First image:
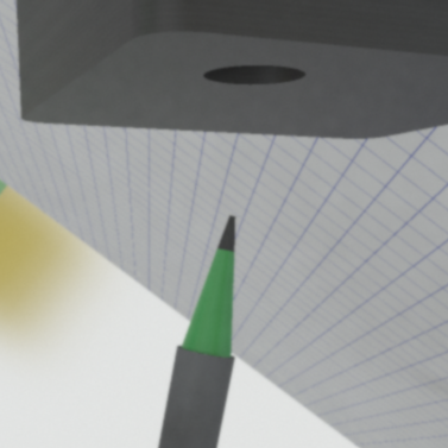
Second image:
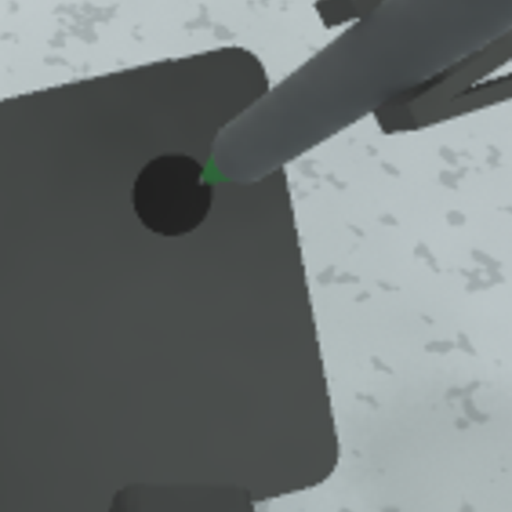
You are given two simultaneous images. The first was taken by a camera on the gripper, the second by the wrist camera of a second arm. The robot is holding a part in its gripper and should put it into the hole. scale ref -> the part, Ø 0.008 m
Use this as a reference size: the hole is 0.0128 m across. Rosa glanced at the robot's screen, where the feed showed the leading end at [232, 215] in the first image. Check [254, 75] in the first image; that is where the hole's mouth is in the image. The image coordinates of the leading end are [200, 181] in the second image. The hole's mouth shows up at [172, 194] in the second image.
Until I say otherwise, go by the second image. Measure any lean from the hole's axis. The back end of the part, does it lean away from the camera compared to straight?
No
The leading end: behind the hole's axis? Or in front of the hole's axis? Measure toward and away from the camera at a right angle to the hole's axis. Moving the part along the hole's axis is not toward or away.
in front
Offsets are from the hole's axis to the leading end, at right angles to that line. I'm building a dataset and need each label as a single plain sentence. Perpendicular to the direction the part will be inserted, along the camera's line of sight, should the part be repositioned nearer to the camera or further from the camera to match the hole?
It should be repositioned further from the camera.
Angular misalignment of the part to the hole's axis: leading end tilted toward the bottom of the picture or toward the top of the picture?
down
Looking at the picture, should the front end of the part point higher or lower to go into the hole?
higher
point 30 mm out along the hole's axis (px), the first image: [250, 316]
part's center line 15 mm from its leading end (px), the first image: [210, 328]
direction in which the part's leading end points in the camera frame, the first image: [0.19, -0.96, -0.19]
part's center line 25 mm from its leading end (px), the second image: [263, 138]
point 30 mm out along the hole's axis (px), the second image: [256, 188]
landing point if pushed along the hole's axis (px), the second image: [158, 185]
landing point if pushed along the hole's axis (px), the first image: [233, 77]
